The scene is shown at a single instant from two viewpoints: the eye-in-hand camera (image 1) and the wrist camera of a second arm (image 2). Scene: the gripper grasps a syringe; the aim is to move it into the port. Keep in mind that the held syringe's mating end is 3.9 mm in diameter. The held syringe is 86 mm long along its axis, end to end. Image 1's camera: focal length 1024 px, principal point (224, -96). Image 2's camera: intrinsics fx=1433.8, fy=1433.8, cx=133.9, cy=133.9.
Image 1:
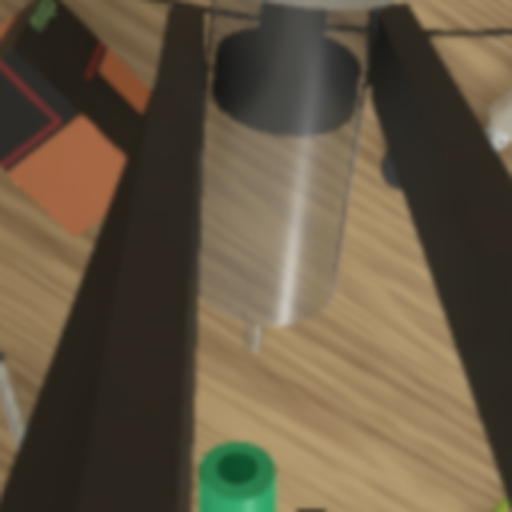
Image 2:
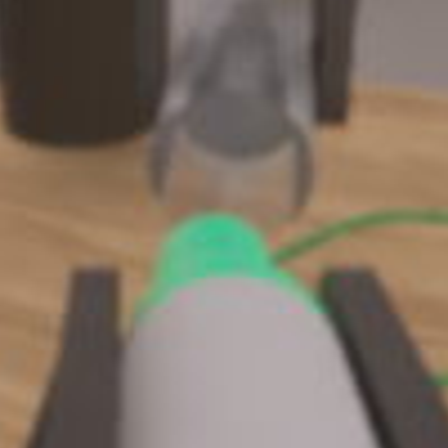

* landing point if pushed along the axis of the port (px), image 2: (237, 267)
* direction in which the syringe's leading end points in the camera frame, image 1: [-0.09, 0.94, 0.34]
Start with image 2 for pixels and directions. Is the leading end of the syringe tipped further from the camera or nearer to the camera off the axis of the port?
further
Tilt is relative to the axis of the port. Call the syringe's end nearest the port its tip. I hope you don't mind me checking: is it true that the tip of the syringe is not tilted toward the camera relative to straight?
Yes
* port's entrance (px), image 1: (237, 467)
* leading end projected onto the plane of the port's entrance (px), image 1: (253, 467)
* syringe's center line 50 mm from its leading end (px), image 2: (241, 88)
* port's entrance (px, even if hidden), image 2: (213, 268)
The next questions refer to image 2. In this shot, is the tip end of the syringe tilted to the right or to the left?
It's tilted to the left.
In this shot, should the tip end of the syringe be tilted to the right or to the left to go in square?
It should be tilted to the right.
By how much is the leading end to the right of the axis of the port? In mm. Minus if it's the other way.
2.7
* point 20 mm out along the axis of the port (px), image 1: (235, 359)
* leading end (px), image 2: (226, 210)
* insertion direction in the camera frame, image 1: [0.01, 0.97, 0.23]
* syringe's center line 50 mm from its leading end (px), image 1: (287, 60)
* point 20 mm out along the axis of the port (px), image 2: (205, 217)
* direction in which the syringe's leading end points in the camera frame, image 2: [-0.11, 0.34, -0.93]
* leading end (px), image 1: (252, 344)
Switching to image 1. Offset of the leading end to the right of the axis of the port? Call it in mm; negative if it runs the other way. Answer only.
2.7
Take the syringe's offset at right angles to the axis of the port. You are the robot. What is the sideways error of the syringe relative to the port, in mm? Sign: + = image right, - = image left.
+2.7 mm
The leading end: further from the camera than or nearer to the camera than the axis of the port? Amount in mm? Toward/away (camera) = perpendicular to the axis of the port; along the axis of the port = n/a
0.0 mm
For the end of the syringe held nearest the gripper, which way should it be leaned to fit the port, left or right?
left
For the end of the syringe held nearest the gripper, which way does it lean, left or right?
right
